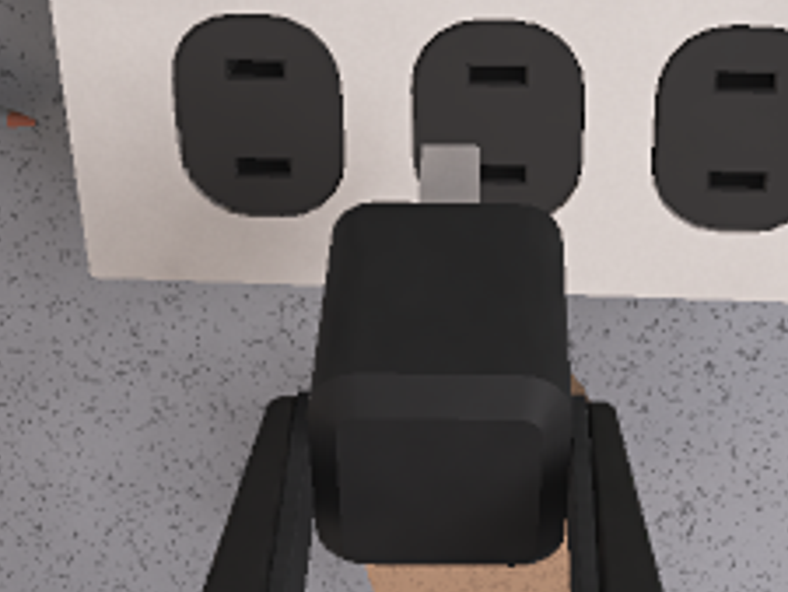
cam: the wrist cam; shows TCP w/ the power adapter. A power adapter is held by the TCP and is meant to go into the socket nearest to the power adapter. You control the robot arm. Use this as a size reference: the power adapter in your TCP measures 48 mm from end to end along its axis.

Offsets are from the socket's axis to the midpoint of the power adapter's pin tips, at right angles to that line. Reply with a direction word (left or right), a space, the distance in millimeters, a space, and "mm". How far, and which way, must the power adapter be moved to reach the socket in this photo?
right 3.3 mm
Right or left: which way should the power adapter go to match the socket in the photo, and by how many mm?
Right, 3.3 mm
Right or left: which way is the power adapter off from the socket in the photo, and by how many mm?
Left, 3.3 mm
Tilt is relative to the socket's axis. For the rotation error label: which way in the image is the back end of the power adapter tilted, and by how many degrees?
Right, 6°
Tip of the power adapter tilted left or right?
Left
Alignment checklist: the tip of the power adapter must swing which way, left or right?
right
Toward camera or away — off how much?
0.8 mm away from the camera.
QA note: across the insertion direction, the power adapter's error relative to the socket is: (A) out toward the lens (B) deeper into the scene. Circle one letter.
B
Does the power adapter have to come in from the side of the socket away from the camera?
Yes
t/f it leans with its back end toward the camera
false
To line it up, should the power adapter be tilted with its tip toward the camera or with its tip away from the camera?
Tilt it 8° with its tip away from the camera.
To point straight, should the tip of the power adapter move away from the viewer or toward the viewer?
away
